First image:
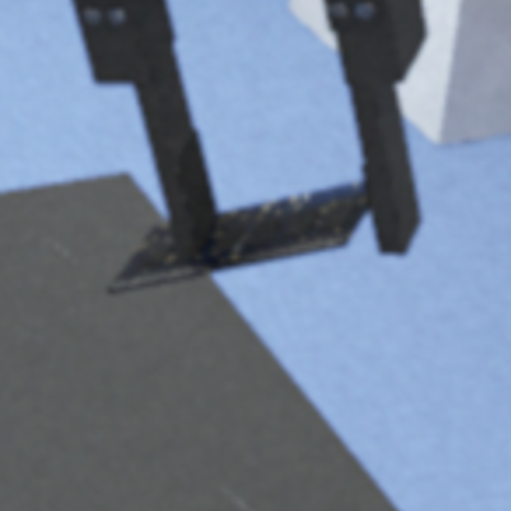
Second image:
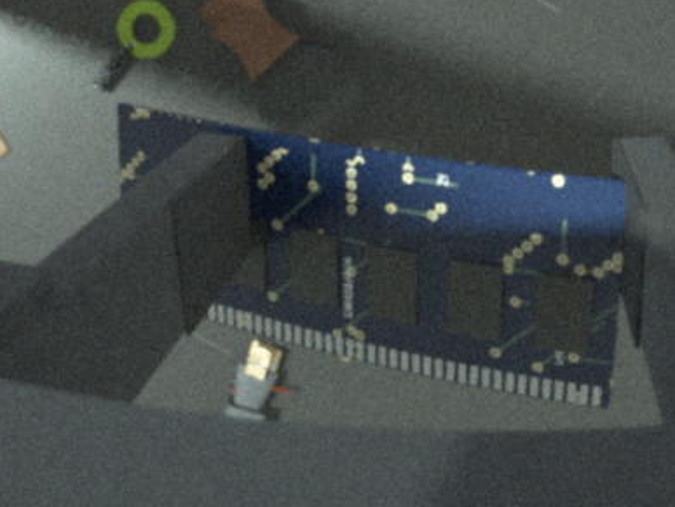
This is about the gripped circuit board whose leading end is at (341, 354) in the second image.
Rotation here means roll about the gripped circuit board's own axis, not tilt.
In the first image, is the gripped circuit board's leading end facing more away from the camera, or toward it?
Toward
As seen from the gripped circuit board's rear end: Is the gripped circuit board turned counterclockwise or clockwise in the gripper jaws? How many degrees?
Clockwise, 17 deg
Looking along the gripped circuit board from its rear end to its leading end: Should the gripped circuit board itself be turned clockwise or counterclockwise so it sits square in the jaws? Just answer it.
Counterclockwise
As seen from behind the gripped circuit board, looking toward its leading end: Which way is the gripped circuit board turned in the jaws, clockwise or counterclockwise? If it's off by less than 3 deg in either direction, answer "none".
Clockwise
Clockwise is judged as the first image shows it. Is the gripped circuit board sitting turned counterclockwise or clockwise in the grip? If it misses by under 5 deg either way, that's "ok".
Counterclockwise
